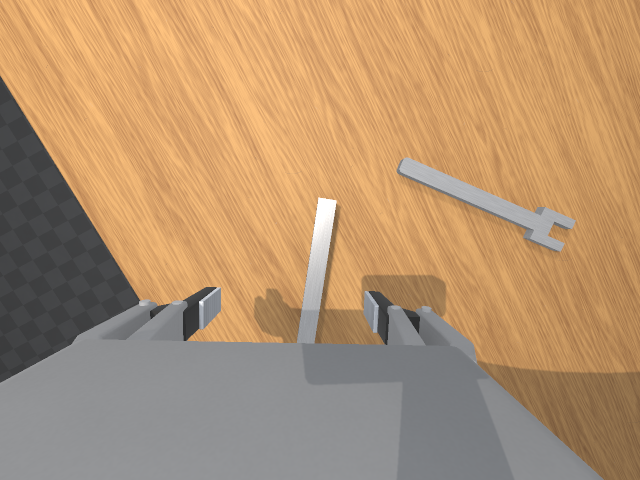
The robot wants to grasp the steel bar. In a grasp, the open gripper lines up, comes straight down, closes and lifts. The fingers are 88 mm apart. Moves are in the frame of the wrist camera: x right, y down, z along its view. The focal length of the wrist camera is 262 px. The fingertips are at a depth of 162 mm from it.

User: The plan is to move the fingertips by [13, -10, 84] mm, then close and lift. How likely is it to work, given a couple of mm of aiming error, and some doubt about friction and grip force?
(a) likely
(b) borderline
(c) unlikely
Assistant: a

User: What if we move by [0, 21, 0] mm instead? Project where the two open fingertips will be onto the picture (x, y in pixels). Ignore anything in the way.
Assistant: [220, 333] and [363, 335]

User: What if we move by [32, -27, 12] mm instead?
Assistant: [276, 254] and [409, 258]

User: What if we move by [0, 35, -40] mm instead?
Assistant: [188, 395] and [378, 397]

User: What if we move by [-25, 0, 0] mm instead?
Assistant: [179, 299] and [323, 302]
